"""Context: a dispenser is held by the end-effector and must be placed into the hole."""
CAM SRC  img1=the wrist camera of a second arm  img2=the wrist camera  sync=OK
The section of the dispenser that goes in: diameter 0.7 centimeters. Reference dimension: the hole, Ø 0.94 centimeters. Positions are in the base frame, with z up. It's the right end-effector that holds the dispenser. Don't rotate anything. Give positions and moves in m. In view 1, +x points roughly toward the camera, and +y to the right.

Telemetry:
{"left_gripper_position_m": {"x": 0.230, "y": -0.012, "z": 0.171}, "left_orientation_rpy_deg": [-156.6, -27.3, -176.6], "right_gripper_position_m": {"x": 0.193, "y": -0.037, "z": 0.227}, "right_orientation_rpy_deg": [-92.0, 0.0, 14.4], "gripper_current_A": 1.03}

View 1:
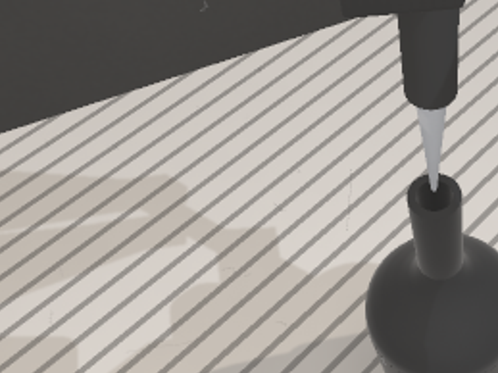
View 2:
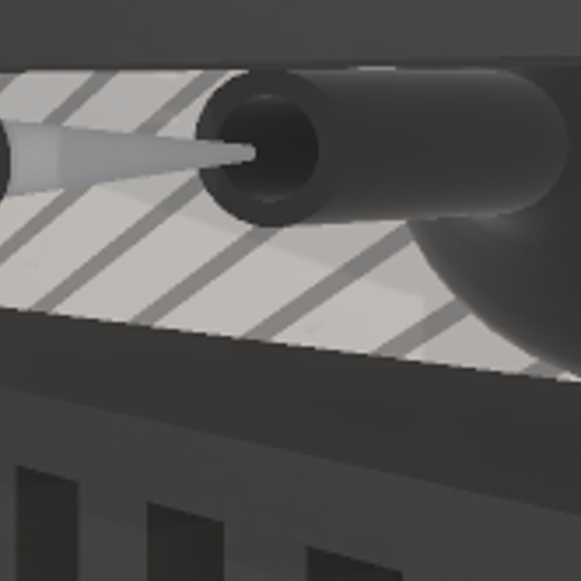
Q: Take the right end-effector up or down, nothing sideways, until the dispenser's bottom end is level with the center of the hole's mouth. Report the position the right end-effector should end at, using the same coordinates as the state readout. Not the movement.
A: {"x": 0.193, "y": -0.037, "z": 0.225}
